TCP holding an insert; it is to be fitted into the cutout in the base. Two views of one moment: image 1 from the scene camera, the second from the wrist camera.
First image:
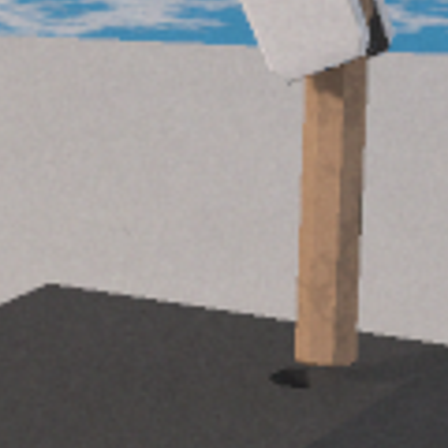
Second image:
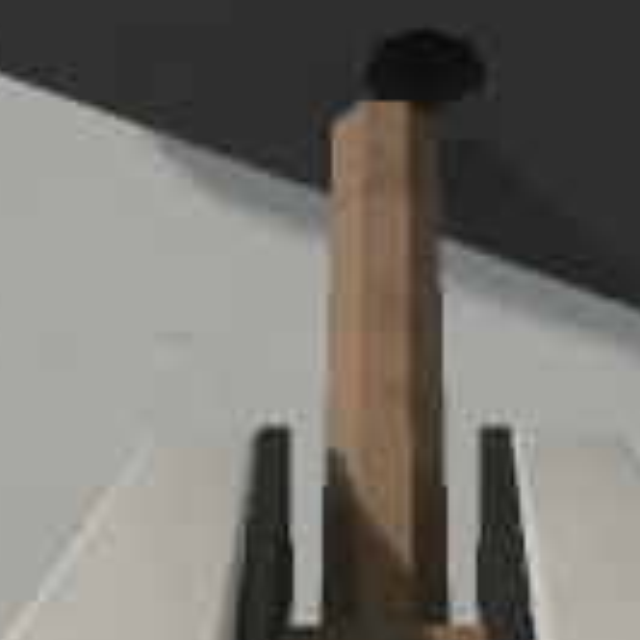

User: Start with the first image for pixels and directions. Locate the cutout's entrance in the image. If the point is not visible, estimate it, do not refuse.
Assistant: [303, 377]
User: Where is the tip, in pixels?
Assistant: [325, 362]
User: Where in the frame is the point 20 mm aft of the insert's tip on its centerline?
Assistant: [332, 187]
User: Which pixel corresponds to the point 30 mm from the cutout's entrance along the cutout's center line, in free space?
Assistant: [300, 121]
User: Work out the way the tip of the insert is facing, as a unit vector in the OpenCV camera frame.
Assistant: [-0.05, 0.96, 0.26]
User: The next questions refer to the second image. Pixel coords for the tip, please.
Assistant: [384, 138]
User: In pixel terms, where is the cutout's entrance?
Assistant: [427, 80]
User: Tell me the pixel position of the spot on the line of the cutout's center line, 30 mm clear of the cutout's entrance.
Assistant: [344, 385]
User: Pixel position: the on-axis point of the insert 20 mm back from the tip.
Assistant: [384, 346]
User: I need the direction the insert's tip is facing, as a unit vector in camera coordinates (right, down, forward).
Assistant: [0.00, -0.59, 0.81]
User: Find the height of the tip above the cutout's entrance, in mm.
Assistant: 2.7
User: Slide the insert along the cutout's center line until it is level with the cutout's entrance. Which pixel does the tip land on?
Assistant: [391, 113]
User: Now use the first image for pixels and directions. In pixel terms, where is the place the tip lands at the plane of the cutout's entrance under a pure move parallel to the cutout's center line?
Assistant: [325, 385]
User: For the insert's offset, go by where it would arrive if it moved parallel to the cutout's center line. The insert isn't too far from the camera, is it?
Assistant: No, it isn't.
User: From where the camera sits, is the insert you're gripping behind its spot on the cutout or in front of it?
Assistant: In front
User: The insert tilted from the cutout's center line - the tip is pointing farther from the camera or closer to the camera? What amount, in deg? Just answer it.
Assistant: 9° closer
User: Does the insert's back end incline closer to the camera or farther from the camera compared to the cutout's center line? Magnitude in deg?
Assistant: 9° farther
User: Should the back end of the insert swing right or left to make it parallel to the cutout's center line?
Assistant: left
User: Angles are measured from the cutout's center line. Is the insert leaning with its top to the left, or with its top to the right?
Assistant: Top to the right
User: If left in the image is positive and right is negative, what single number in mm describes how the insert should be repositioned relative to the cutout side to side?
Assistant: +2.5 mm
